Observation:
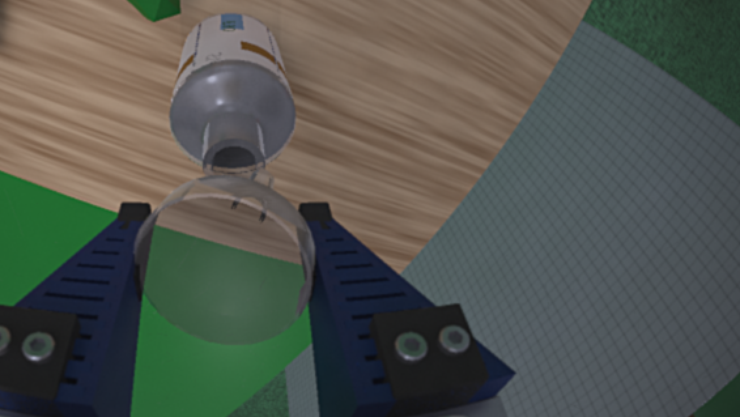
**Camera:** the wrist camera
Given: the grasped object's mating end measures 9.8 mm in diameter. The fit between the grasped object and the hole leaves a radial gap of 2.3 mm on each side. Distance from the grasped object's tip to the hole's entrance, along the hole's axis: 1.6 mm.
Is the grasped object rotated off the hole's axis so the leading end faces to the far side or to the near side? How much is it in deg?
17° to the far side

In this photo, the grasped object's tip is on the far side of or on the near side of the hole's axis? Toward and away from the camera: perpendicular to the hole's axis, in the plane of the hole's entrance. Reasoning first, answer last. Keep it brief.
Leading end at (262, 180), hole at (233, 165)
Gap along the axis ≈ 1.6 mm
Pushed straight in, it lands at (261, 177)
Its miss has a component of 14.7 px to the far side
Scale that way ≈ 2.51 px/mm
Offset = 14.7 / 2.51 = 5.9 mm
Answer: Far side

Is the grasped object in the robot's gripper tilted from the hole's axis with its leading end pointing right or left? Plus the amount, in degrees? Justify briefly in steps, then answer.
Leading end at (262, 180)
50 mm back along its center line: (224, 263)
If it were straight, that would be at (275, 310)
The difference has a component of 47.4 px left
At about 4.45 px/mm, that's 47.4 / 4.45 = 10.7 mm
Its back end leans asin(10.7 / 50) = 12° that way, so its leading end points right
Answer: 12° right

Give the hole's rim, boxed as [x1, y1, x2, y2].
[210, 146, 256, 183]

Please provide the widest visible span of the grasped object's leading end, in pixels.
24

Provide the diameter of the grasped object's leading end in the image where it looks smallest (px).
22

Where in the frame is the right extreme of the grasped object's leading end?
(274, 180)

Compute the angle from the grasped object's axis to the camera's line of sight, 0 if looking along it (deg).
24

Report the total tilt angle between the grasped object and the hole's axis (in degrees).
21
